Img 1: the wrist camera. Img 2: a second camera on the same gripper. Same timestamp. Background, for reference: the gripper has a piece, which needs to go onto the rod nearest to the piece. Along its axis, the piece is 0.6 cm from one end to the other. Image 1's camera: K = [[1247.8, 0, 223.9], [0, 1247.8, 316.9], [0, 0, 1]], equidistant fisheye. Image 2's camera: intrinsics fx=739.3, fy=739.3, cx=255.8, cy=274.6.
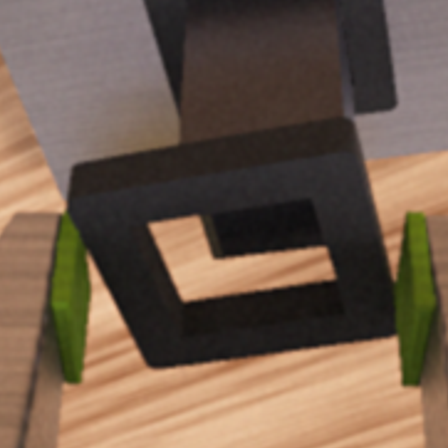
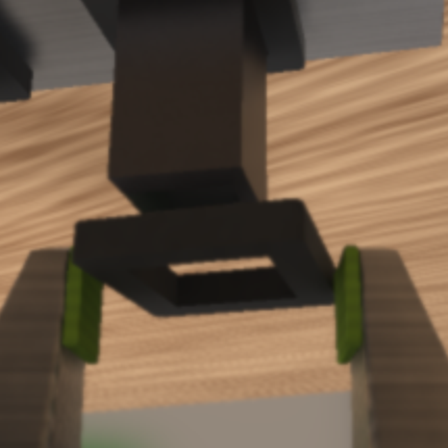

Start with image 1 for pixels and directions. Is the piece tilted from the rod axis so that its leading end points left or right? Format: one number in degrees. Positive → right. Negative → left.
0.3

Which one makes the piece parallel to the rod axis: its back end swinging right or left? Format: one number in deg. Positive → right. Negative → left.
0.3

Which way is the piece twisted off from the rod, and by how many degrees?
Counterclockwise, 3.2°

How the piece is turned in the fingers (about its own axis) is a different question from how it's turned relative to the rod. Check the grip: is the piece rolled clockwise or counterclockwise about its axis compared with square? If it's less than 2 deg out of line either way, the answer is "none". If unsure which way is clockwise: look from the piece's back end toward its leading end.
counterclockwise

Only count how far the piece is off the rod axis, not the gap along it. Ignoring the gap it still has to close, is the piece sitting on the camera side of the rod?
Yes
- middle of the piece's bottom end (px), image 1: [242, 234]
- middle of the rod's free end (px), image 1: [275, 208]
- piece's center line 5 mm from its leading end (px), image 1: [242, 265]
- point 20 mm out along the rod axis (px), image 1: [277, 329]
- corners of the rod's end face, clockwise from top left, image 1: [196, 170], [331, 152], [349, 244], [223, 259]
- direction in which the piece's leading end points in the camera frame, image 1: [0.02, -0.78, 0.62]
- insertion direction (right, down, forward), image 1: [0.02, -0.78, 0.63]
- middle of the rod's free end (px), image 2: [192, 210]
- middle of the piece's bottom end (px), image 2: [217, 248]
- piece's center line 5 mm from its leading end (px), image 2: [217, 277]
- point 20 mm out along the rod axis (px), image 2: [188, 330]
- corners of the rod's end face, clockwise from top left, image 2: [123, 194], [231, 185], [253, 225], [158, 232]
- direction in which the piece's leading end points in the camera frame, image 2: [0.00, -0.95, 0.31]
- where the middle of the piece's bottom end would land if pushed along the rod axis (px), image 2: [218, 213]
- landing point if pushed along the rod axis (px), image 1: [242, 200]

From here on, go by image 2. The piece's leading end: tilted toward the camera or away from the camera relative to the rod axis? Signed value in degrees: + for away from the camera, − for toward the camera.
0.6
